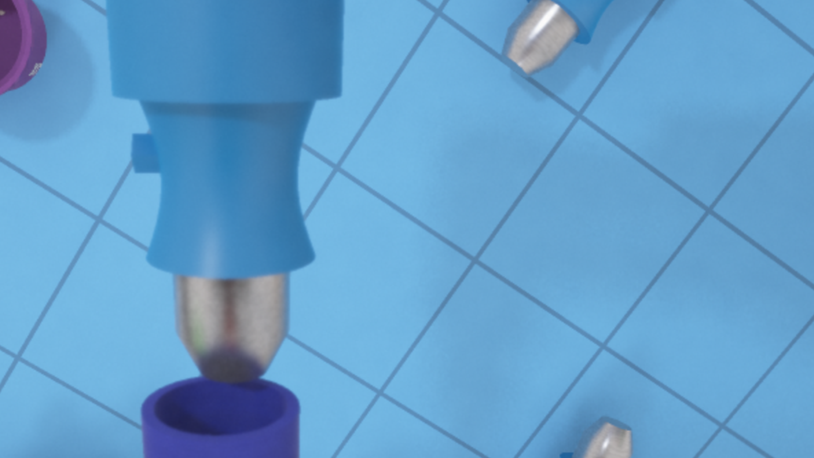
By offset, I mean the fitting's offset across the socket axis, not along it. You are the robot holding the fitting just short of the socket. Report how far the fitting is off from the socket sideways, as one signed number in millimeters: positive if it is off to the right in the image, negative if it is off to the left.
+2 mm
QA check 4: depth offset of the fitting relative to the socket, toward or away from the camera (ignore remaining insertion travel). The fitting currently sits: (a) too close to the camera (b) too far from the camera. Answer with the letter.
b
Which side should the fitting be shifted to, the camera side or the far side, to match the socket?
The camera side, 5 mm.
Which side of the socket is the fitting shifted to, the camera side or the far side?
The far side, 5 mm.
